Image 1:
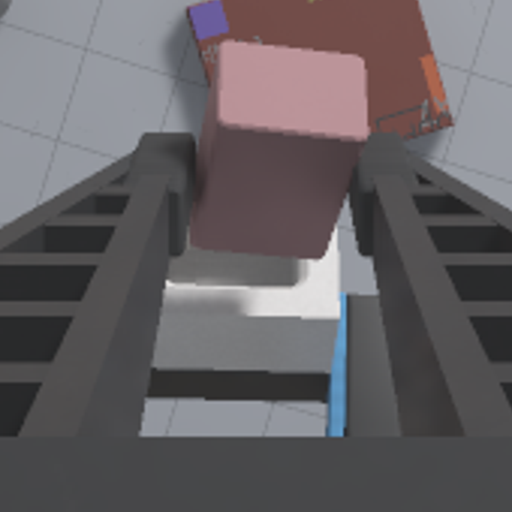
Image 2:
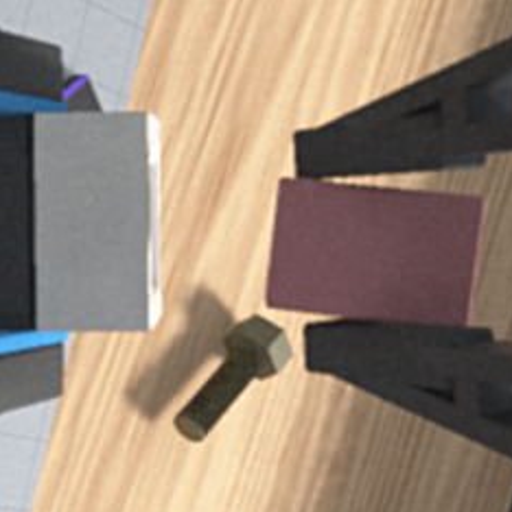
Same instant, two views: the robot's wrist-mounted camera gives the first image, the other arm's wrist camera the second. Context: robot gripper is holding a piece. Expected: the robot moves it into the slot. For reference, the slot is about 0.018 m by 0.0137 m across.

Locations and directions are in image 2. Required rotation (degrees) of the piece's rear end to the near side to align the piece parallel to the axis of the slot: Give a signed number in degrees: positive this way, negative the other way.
0
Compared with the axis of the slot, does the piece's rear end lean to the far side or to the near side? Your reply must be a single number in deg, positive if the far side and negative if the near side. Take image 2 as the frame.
0
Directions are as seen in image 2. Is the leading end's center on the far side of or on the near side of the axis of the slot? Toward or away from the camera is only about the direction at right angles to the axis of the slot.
near side
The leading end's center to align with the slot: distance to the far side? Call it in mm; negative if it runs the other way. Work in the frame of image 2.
6.6
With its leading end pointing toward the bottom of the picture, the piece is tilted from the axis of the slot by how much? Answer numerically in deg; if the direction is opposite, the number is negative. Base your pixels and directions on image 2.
-7
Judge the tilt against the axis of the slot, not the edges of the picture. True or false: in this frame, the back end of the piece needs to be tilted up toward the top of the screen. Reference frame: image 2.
True
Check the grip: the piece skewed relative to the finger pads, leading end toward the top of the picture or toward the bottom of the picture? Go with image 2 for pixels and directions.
up
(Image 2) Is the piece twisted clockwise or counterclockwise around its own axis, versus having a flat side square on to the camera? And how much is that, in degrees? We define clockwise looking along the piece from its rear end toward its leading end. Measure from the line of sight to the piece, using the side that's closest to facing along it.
2° counterclockwise
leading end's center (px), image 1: (257, 214)
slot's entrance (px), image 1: (233, 238)
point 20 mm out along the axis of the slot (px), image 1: (237, 145)
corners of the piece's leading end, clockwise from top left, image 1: (192, 166), (323, 180), (325, 262), (188, 249)
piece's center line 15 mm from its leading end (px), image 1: (278, 138)
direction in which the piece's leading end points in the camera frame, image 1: [-0.17, 0.60, 0.78]
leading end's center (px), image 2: (272, 241)
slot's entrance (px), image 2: (154, 220)
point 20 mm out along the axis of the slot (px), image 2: (307, 218)
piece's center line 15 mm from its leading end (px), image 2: (393, 254)
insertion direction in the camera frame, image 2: [-0.98, 0.00, 0.18]
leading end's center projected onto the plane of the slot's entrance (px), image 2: (151, 242)
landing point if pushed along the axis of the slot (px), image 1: (252, 281)
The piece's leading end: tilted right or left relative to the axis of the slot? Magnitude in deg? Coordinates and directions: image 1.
7° left
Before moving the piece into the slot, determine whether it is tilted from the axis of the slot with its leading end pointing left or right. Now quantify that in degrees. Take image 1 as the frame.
7° left
